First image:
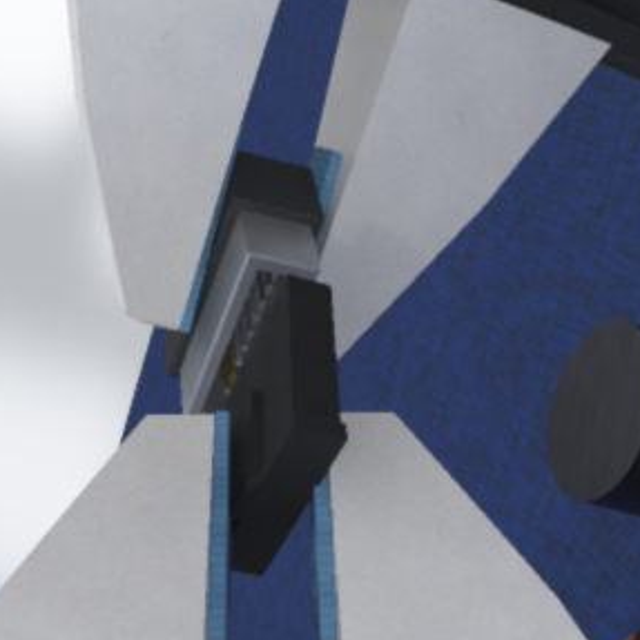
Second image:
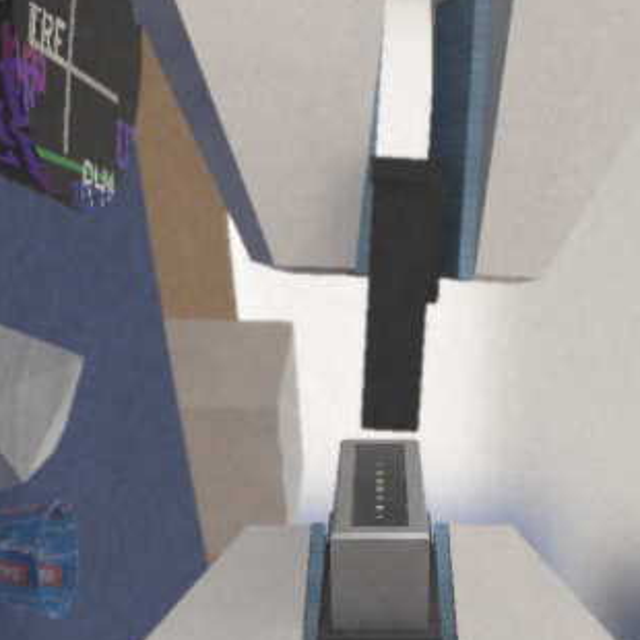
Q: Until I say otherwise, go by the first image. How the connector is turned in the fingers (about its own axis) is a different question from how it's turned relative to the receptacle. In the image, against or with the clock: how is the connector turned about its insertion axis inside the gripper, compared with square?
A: with the clock
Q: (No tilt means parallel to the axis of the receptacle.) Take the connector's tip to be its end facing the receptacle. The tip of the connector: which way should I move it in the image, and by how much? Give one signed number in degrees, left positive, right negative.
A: 6.1°
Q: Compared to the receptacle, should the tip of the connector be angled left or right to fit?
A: Left.
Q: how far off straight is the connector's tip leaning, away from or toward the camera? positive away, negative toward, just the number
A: -5.5°
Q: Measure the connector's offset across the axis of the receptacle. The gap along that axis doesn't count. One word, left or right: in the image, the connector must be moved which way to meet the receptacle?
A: left
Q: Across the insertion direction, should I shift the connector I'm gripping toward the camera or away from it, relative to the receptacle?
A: I should shift it away from the camera.
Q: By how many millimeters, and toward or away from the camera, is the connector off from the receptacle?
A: 7.9 mm toward the camera.
